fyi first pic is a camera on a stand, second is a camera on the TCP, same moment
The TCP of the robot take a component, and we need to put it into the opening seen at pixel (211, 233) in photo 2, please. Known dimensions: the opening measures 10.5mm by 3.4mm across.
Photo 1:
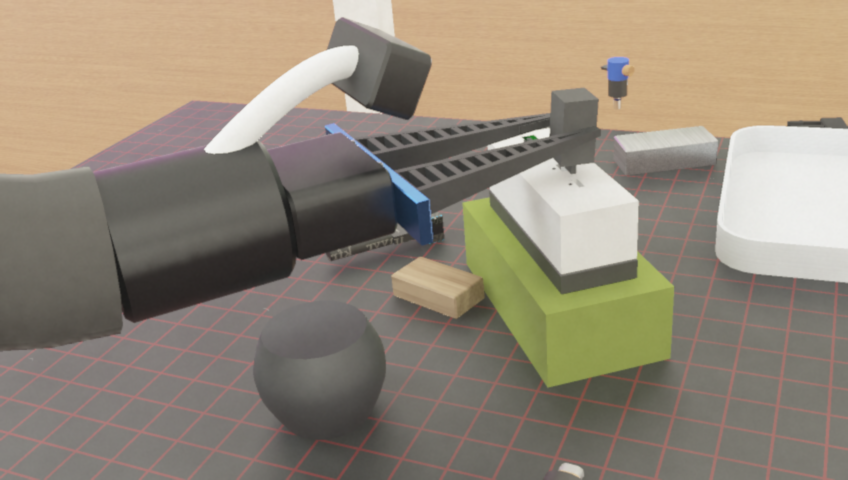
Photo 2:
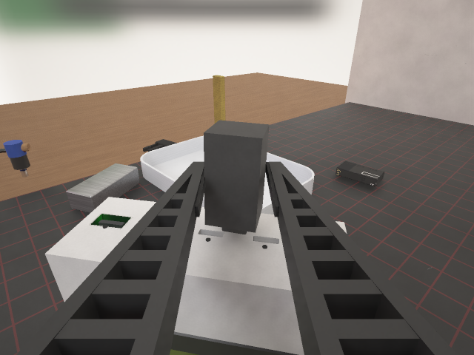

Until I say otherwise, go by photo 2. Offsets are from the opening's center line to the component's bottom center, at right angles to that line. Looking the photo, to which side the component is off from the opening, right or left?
Right
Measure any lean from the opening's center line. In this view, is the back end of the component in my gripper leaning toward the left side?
No
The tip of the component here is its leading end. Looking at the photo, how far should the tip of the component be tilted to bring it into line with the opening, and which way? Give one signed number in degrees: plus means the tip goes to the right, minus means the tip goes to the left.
2°
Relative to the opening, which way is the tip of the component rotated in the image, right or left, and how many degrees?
Left, 2 degrees
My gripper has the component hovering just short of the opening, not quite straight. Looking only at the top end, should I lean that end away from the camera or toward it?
Toward the camera.
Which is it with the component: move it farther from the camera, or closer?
Move it farther from the camera, 1.5 mm.
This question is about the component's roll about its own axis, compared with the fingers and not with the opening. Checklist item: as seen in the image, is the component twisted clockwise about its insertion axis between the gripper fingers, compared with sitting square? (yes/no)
Yes
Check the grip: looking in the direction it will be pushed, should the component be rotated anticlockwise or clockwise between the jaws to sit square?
It should be rotated anticlockwise between the jaws.
